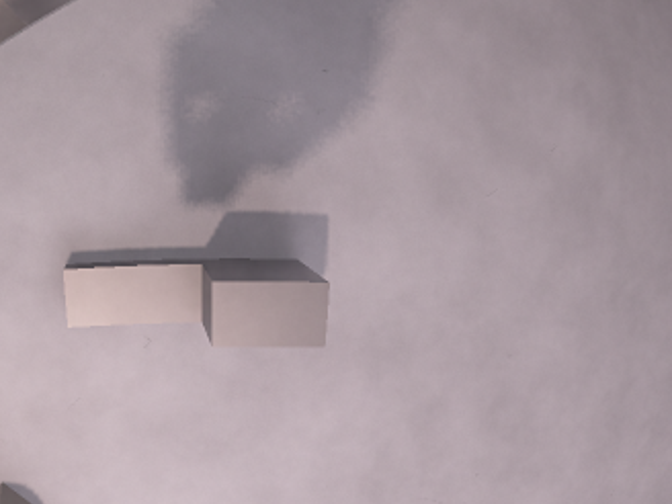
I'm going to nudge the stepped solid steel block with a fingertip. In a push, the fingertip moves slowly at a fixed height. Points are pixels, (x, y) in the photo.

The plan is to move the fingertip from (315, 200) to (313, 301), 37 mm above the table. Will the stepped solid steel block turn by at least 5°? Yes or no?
Yes
